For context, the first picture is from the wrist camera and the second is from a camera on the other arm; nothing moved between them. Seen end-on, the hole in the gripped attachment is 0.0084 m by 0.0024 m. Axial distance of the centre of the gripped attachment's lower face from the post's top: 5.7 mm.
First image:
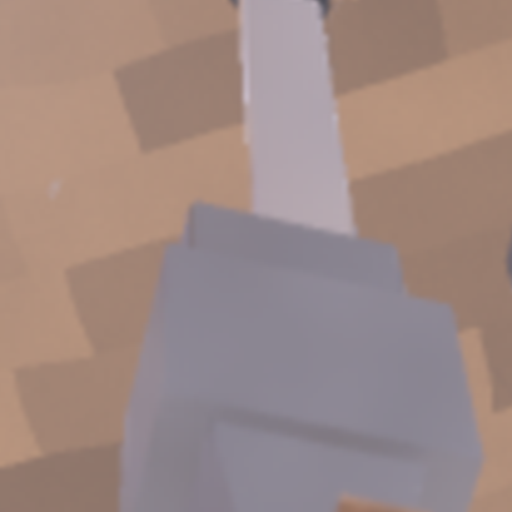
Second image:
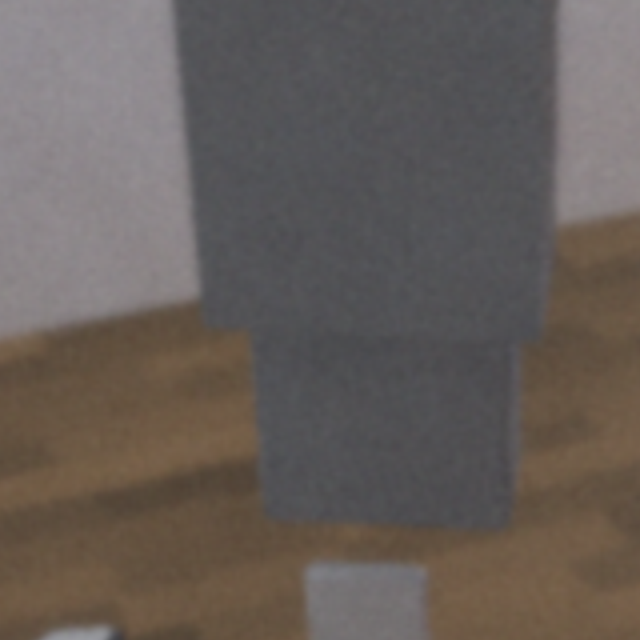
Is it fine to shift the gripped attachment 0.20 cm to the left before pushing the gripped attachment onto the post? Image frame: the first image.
No. That move goes the wrong way. Shift the gripped attachment 0.20 cm to the right. Then slide it straight on.
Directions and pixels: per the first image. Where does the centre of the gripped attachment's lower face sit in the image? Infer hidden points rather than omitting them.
(280, 280)
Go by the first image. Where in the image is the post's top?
(306, 253)
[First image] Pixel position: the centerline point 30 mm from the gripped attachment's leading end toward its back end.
(293, 476)
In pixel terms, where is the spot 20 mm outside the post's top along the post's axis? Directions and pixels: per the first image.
(319, 368)
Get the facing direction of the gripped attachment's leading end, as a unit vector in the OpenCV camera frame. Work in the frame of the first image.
[-0.02, -0.52, 0.85]
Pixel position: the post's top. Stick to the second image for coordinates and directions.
(365, 567)
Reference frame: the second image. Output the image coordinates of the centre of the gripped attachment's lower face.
(395, 490)
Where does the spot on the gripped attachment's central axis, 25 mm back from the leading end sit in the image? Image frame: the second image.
(380, 100)
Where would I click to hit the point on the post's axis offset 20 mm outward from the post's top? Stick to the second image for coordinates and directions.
(349, 280)
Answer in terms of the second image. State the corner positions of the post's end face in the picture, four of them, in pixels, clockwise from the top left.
(314, 561), (419, 565), (418, 573), (312, 569)
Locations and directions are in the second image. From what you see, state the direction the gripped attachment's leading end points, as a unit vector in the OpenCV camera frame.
[-0.02, 0.82, 0.57]
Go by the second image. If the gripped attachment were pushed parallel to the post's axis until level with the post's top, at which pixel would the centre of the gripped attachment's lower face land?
(398, 567)
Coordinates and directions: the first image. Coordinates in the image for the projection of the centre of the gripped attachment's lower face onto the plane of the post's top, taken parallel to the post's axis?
(277, 249)
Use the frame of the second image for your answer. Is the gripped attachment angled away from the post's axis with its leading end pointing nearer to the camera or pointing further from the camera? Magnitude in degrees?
nearer, 0.4 degrees
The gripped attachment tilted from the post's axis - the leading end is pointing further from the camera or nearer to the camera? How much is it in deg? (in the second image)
nearer, 0.4 degrees
